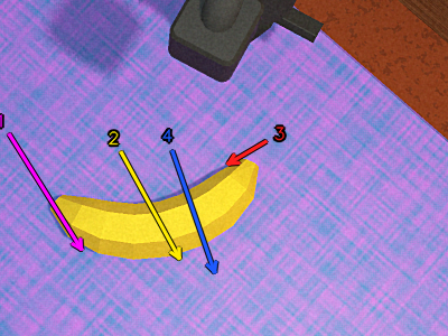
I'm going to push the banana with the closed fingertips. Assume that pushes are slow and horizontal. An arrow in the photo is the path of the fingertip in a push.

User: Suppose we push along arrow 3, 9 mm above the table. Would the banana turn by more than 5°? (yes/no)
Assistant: no
